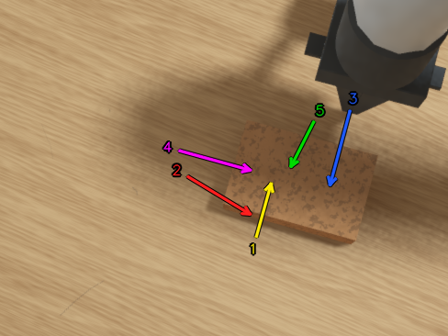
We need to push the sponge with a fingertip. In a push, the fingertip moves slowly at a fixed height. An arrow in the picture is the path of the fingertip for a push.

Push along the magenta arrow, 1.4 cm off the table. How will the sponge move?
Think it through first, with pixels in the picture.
The push goes from [179, 150] to [250, 170].
In the picture, it goes mostly right.
The center of mass is at [299, 182].
The push's line passes through the center of mass.
Pushing right, through the center of mass, slides it with almost no turn.
Answer: It slides along with almost no turn.
